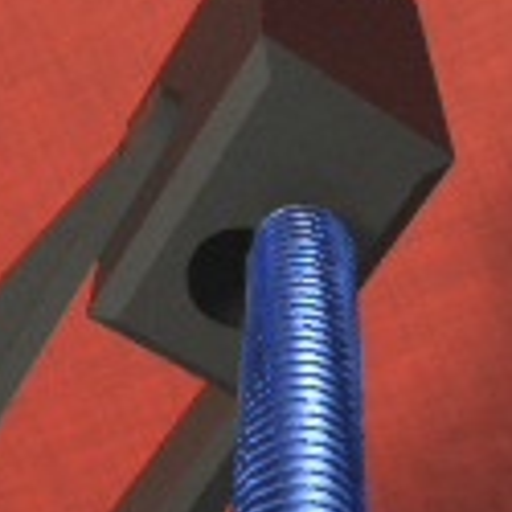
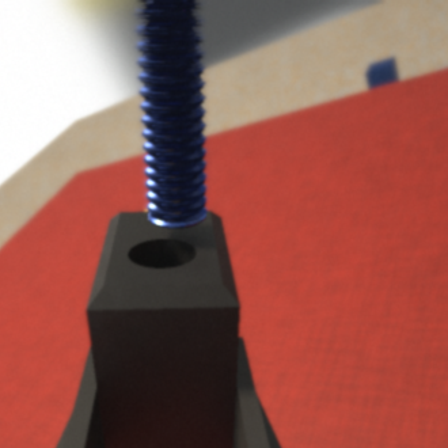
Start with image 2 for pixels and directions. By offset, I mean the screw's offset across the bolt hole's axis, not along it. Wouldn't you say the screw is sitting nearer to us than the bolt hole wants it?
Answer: No
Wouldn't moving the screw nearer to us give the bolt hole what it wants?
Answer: Yes
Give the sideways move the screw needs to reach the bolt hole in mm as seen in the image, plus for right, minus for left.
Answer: -2.6 mm
